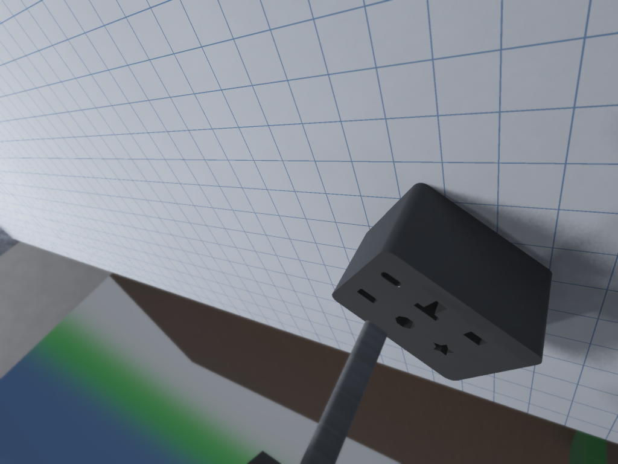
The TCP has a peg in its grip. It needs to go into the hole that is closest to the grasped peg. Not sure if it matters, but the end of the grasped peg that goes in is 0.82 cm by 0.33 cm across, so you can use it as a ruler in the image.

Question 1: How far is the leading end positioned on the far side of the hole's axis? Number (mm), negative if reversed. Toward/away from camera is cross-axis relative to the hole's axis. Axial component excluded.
-6.0

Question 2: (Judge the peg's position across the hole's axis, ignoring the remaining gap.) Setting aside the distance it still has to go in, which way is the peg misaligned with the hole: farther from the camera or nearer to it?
Nearer

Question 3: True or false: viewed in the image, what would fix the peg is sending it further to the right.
False

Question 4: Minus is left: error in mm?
2.1 mm

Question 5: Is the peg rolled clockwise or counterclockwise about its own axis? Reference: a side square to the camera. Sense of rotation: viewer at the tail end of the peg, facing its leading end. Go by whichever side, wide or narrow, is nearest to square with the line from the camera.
clockwise

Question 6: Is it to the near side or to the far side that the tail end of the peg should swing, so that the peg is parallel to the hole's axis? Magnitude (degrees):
near side, 1°
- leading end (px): (376, 328)
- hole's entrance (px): (391, 279)
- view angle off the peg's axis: 63°
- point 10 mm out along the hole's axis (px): (381, 300)
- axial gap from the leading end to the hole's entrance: 23.7 mm
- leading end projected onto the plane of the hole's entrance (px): (400, 273)
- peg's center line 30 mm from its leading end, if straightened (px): (336, 419)
